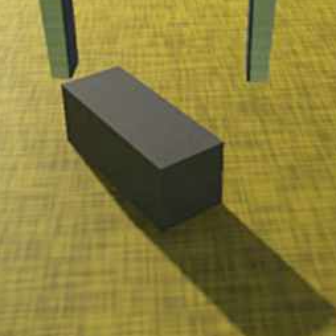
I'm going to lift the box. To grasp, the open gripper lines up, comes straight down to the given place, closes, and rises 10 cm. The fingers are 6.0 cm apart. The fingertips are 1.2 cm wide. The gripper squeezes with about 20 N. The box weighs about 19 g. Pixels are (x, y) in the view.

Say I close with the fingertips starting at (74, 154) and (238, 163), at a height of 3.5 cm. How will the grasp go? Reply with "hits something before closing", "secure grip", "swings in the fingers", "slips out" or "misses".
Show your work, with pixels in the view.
Way in: clear.
Between the pads: nothing. They close 0.4 cm short of it.
Answer: misses
